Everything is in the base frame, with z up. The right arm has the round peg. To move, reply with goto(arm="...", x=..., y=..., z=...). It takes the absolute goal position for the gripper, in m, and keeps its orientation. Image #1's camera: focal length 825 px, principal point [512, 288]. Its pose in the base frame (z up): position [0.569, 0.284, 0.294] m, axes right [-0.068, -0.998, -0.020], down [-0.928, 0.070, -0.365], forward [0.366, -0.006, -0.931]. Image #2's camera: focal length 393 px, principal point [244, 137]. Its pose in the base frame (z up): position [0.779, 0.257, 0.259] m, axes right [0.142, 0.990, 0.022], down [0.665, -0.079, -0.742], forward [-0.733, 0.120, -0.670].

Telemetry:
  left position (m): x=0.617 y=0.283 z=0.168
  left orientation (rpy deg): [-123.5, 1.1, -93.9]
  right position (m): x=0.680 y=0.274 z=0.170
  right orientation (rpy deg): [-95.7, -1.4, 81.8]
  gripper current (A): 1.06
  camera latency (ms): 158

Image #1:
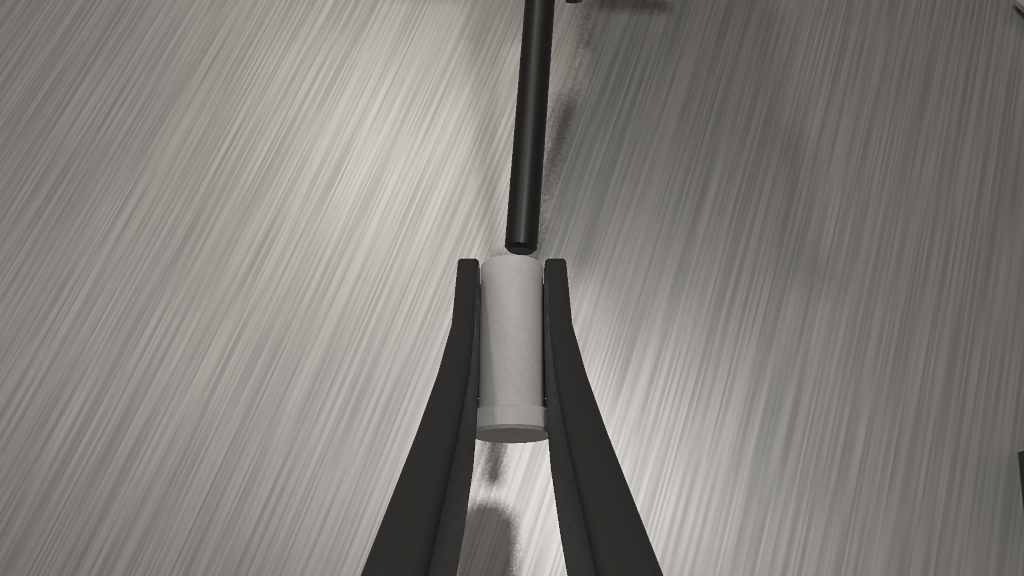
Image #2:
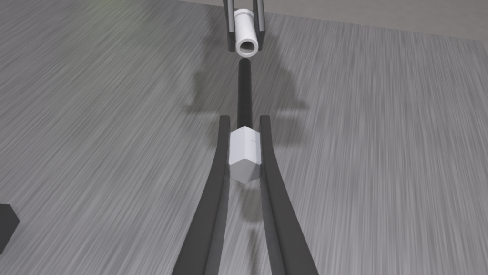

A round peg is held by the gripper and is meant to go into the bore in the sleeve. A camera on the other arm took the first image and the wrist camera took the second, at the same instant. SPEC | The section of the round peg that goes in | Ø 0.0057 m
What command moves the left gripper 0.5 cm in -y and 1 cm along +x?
goto(arm="left", x=0.627, y=0.278, z=0.168)
